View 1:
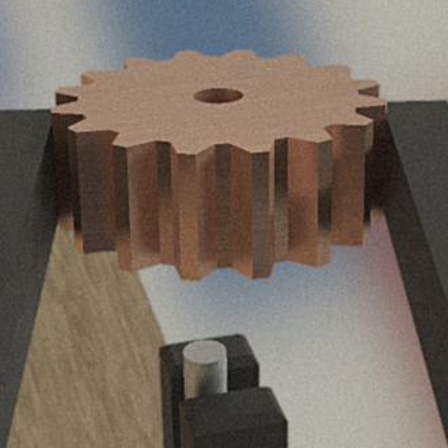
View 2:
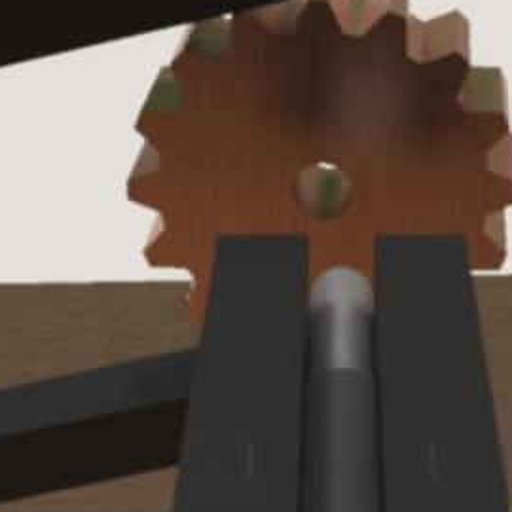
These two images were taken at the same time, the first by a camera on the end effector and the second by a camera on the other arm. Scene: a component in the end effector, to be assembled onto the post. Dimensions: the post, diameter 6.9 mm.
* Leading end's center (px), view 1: (220, 210)
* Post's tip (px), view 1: (204, 351)
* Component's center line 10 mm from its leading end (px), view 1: (219, 148)
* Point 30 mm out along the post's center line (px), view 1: (199, 183)
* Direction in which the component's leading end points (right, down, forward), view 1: [0.02, 0.93, 0.36]
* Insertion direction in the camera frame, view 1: [0.02, 0.91, 0.41]
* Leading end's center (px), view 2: (322, 192)
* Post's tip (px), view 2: (341, 296)
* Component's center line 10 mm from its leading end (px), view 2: (327, 163)
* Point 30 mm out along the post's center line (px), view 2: (341, 200)
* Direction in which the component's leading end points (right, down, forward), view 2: [-0.06, 0.42, -0.90]
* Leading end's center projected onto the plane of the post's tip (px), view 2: (319, 275)
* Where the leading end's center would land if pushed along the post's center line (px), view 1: (223, 356)
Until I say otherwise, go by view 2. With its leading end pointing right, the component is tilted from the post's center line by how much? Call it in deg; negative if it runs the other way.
-3.3
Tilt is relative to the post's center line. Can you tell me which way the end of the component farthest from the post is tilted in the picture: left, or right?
Right
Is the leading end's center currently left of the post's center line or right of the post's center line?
Left
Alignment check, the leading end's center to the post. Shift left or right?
Right
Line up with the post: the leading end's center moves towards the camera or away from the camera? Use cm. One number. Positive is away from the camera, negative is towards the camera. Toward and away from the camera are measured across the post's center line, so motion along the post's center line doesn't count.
+0.25
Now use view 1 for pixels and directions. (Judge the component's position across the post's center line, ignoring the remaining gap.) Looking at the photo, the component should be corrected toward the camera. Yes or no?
No
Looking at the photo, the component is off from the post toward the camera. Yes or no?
Yes
